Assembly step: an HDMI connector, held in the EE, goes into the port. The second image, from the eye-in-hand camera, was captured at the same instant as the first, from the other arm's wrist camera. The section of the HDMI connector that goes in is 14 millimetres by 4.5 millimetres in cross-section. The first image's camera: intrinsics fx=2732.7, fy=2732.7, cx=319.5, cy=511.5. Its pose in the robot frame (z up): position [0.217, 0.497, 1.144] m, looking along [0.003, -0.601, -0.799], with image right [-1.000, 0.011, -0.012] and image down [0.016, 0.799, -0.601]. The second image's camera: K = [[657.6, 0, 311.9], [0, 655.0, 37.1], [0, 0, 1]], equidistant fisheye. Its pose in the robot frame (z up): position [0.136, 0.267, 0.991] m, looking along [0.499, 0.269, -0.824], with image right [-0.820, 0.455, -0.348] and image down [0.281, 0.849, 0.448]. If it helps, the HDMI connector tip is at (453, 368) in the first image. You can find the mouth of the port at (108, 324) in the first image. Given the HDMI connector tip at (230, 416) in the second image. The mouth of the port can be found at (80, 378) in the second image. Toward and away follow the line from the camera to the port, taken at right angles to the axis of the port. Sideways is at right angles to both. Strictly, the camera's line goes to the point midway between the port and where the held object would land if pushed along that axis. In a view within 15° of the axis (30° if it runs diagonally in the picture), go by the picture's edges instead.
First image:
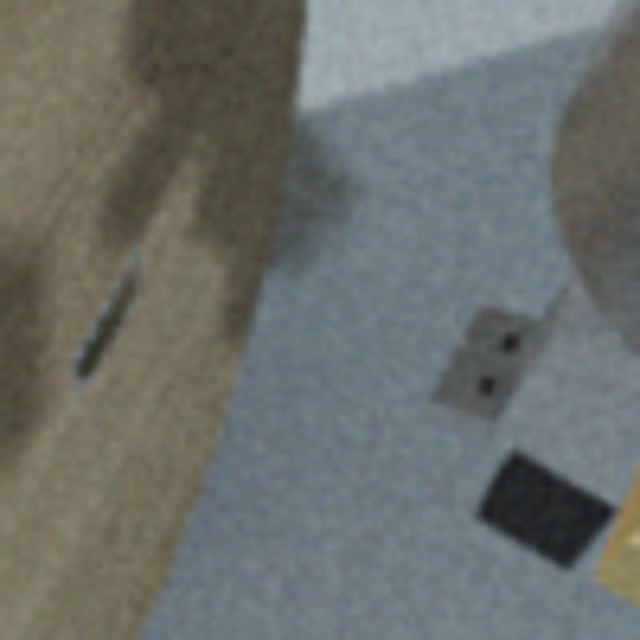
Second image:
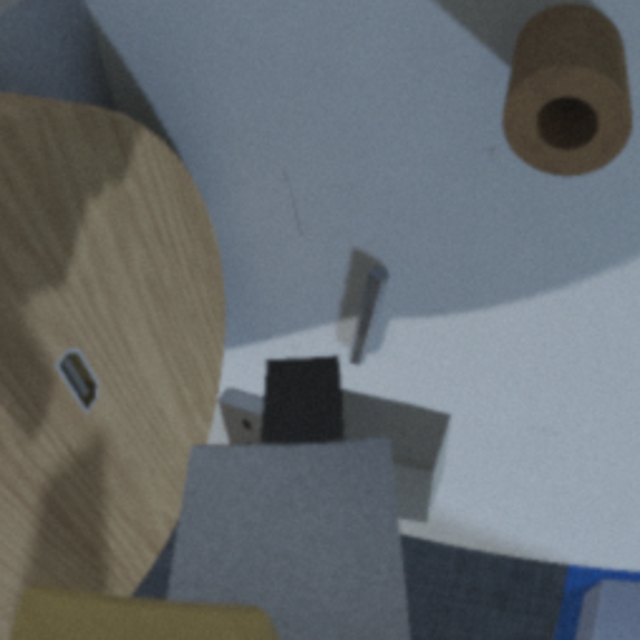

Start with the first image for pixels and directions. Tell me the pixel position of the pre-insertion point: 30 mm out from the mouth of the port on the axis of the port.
(407, 411)

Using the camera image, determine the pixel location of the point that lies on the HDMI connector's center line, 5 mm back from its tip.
(504, 383)

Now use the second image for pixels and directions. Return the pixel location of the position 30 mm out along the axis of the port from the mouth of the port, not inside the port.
(226, 432)

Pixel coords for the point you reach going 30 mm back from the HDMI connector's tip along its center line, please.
(424, 468)

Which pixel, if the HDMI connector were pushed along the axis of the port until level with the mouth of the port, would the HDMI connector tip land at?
(67, 358)

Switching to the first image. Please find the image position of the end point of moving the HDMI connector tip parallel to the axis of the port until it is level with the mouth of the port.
(135, 277)

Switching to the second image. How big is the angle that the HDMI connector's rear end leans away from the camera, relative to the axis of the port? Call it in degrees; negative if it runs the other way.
1

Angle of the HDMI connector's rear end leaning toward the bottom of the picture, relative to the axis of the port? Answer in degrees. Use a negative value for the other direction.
1

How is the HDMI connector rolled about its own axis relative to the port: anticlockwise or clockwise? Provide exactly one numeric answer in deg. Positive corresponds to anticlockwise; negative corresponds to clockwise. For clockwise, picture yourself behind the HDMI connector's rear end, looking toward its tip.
-6

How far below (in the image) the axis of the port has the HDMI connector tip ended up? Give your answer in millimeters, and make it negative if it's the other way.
-3

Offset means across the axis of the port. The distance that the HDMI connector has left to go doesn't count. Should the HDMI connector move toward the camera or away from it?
away

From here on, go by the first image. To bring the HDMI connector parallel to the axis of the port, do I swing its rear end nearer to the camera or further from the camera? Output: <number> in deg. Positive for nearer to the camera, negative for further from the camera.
-1
